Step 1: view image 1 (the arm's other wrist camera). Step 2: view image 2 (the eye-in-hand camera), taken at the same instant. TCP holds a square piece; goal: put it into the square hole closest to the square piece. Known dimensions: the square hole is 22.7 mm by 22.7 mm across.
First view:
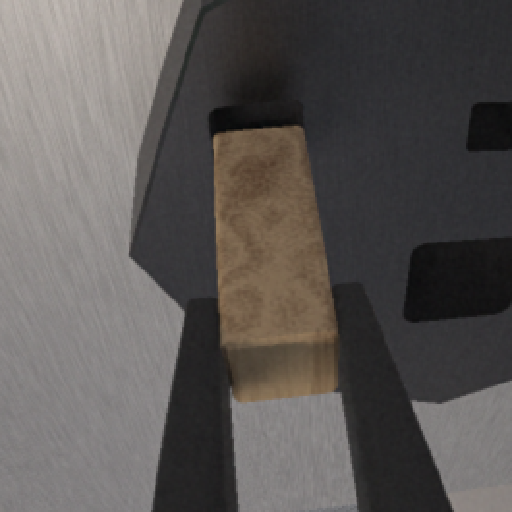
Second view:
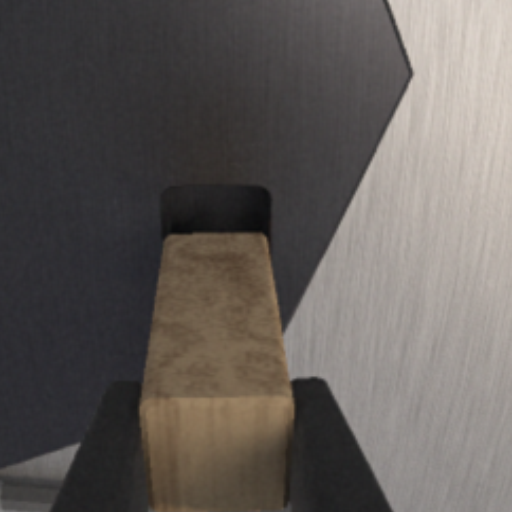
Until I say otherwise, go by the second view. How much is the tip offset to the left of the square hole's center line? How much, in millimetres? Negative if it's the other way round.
+0.1

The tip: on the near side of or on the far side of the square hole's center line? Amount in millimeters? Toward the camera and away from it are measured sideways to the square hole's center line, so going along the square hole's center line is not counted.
Far side, 3.7 mm

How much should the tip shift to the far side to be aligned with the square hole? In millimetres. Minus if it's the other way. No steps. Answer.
-3.7

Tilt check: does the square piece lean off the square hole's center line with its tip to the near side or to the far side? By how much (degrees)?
Far side, 2 degrees

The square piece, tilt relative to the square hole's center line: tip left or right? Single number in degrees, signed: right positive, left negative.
0

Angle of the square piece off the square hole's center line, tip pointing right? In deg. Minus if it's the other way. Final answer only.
0
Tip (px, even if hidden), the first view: [261, 160]
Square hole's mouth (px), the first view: [258, 142]
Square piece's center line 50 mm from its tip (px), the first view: [279, 338]
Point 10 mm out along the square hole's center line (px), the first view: [261, 167]
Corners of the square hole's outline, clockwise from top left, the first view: [206, 109], [303, 100], [305, 172], [217, 181]
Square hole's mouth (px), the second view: [216, 237]
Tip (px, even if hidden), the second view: [216, 278]
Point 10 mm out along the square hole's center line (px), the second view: [216, 257]
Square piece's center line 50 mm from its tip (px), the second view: [217, 429]
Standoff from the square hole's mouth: 12.2 mm
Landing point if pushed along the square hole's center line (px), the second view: [216, 252]
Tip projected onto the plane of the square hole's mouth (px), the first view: [258, 130]

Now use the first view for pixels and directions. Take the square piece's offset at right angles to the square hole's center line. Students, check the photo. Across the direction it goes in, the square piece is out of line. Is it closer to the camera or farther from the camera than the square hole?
Closer

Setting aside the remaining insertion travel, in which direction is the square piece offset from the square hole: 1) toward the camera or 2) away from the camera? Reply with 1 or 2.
1
